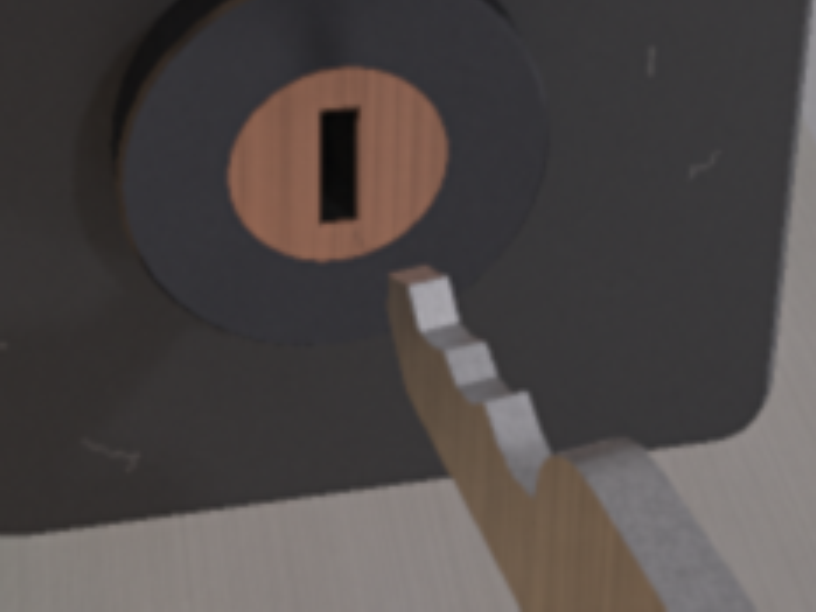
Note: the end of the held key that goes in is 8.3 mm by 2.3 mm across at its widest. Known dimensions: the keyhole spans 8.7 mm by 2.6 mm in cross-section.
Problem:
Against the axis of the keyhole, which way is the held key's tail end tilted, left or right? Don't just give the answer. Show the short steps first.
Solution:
Leading end at (406, 288)
20 mm back along its center line: (575, 588)
If it were straight, that would be at (518, 603)
The difference has a component of 59.8 px right
At about 22.03 px/mm, that's 59.8 / 22.03 = 2.7 mm
Its tail end leans asin(2.7 / 20) = 8° that way, so its leading end points left
Answer: right
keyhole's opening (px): (338, 165)
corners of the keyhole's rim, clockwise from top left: (319, 109), (359, 105), (357, 220), (318, 224)
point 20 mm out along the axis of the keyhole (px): (419, 409)
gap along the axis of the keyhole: 11.7 mm
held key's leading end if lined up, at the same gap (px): (382, 295)
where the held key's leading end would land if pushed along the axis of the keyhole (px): (360, 158)
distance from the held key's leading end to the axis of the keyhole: 1.5 mm
